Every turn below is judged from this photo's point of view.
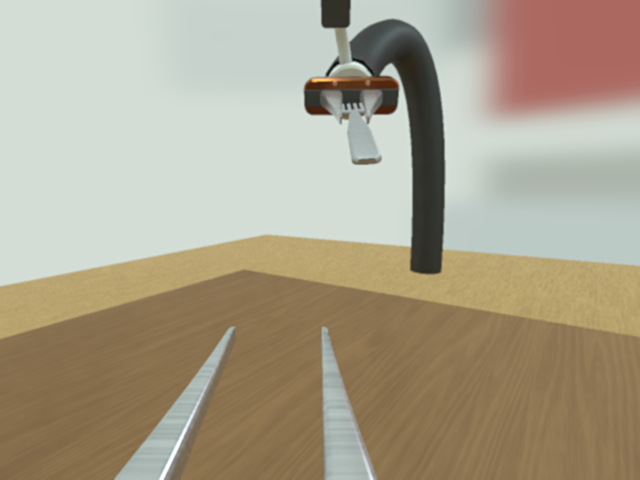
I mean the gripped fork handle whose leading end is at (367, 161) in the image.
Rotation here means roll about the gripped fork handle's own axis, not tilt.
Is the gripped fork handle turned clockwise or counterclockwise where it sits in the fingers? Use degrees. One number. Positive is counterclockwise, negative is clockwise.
3
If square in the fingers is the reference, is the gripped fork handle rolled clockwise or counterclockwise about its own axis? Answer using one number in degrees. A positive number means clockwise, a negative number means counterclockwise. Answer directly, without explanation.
-3
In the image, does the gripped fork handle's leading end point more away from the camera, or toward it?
toward
